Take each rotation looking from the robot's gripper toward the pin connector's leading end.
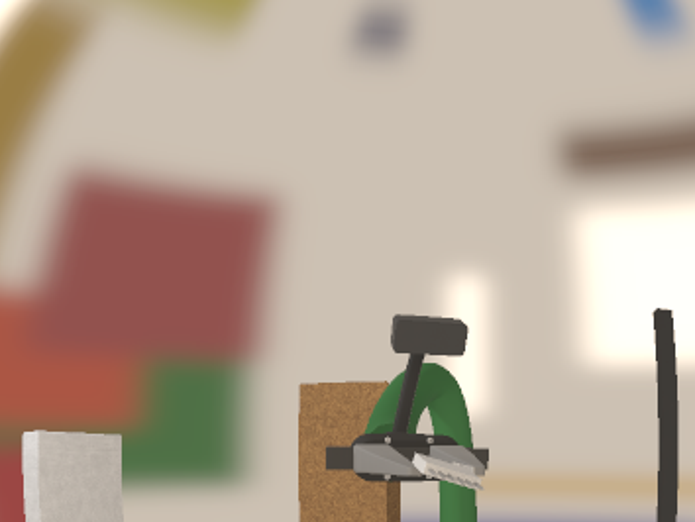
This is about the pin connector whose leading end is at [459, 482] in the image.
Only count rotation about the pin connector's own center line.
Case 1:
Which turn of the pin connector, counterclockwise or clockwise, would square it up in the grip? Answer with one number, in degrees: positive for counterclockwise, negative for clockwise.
-17
